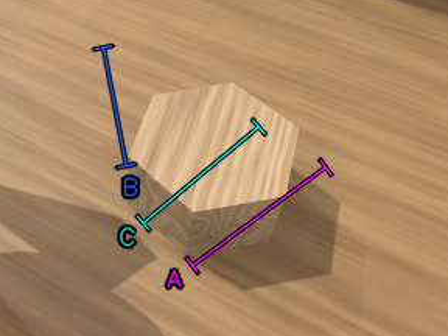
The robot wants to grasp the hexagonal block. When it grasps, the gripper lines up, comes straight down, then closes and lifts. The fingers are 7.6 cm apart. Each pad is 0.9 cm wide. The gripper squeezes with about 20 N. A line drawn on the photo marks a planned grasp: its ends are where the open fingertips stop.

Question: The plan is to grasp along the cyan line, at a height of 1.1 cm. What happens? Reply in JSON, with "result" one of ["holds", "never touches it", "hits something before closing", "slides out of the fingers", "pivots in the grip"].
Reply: {"result": "holds"}
